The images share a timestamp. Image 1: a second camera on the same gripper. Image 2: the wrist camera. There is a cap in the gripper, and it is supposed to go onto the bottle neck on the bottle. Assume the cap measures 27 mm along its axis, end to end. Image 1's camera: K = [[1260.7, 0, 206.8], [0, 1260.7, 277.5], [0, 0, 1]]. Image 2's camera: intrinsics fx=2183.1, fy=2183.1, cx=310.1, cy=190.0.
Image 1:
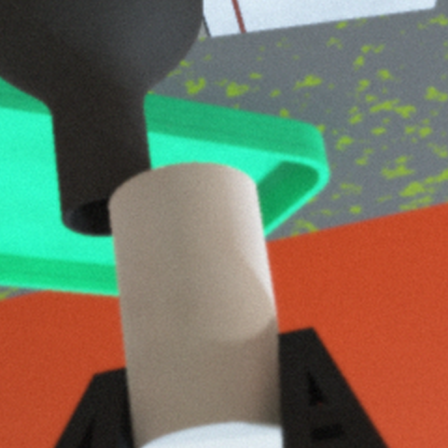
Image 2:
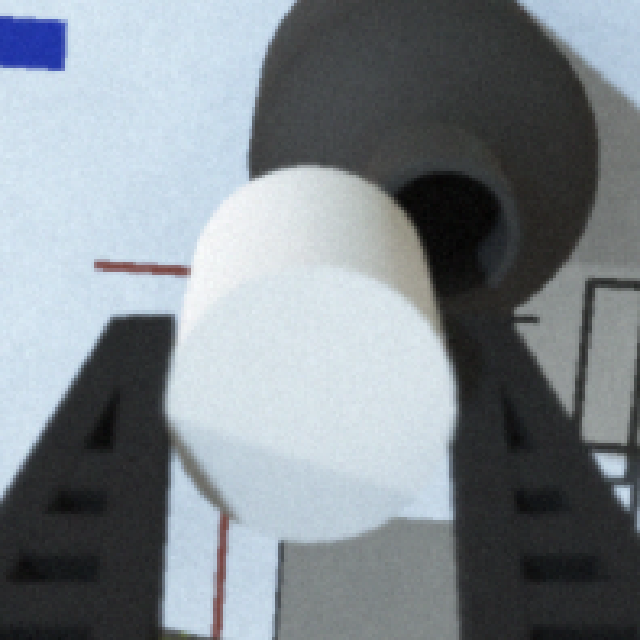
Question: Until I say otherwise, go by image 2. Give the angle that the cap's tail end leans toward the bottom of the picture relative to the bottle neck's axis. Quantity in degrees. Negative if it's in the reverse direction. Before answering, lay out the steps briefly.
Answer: Leading end at [309, 280]
20 mm back along its center line: [310, 366]
If it were straight, that would be at [309, 362]
The difference has a component of 4.5 px toward the bottom of the picture
At about 16.97 px/mm, that's 4.5 / 16.97 = 0.3 mm
Its tail end leans asin(0.3 / 20) = 1° that way, so its leading end points toward the top of the picture
So: +1

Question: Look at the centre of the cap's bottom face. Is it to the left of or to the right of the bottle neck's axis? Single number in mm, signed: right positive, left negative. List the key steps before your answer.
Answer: Leading end at [309, 280], bottle neck at [443, 234]
Gap along the axis ≈ 1.3 mm
Pushed straight on, it lands at [309, 276]
Its miss has a component of 134.3 px left
Scale that way ≈ 15.06 px/mm
Offset = 134.3 / 15.06 = 8.9 mm
So: -8.9

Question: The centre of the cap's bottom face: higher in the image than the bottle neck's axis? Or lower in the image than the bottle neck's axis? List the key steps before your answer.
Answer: Leading end at [309, 280], bottle neck at [443, 234]
Gap along the axis ≈ 1.3 mm
Pushed straight on, it lands at [309, 276]
Its miss has a component of 41.6 px toward the bottom of the picture
Scale that way ≈ 14.69 px/mm
Offset = 41.6 / 14.69 = 2.8 mm
So: lower
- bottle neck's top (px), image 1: [109, 216]
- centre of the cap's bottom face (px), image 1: [182, 197]
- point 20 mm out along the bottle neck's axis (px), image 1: [129, 390]
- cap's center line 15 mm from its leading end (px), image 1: [200, 329]
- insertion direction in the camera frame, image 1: [-0.13, -0.91, 0.40]
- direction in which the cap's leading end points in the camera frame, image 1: [-0.13, -0.90, 0.41]
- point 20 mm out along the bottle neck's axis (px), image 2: [464, 308]
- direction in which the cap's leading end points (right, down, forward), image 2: [0.00, -0.20, 0.98]
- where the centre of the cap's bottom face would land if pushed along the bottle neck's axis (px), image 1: [181, 186]
